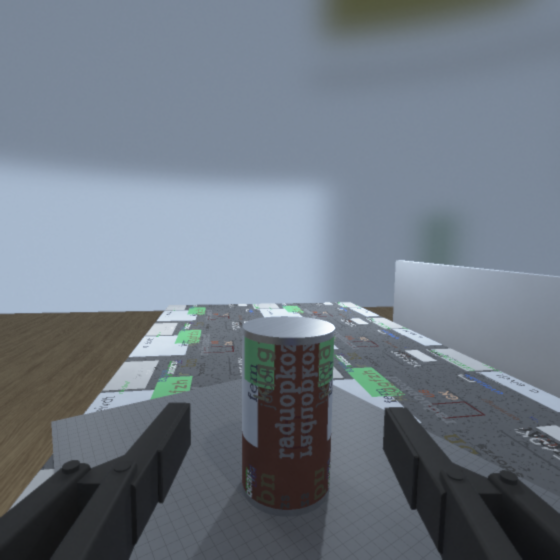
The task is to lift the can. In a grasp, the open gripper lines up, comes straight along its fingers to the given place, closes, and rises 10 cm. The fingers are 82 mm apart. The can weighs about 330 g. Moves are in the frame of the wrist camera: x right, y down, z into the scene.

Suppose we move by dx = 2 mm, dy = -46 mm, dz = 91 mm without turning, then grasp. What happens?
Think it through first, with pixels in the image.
Open fingertips: [227, 302] and [347, 304]
Their height above the table: 140 mm
Way in: clear.
Between the pads: nothing. They close 9 mm to the side of it.
Answer: The fingers miss it, and close on air.
